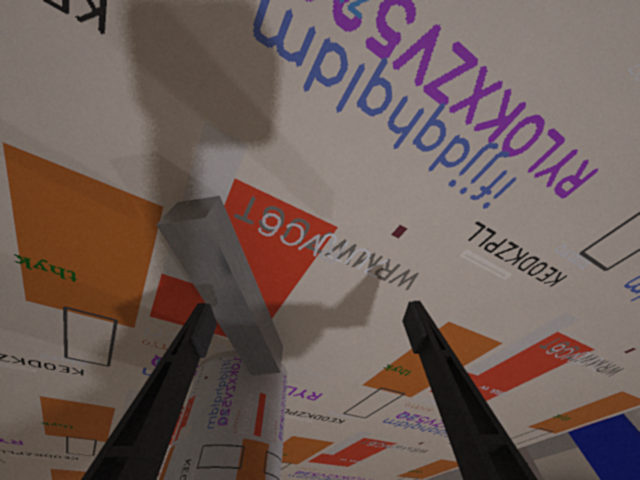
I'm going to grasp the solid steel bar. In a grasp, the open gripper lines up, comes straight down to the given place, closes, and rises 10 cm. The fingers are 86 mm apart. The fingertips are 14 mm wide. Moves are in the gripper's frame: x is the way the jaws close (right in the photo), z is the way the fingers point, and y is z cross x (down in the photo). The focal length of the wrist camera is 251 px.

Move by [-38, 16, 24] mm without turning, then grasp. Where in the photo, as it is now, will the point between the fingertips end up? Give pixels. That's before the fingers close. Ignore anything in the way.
[243, 296]

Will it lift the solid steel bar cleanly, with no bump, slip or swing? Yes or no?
Yes

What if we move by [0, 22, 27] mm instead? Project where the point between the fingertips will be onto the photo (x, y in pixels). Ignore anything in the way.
[310, 299]

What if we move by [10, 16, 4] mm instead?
[331, 326]

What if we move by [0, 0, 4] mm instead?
[310, 304]

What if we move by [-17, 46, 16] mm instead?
[283, 338]

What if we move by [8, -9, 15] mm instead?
[327, 275]

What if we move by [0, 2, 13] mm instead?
[310, 292]

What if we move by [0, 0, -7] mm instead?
[310, 325]
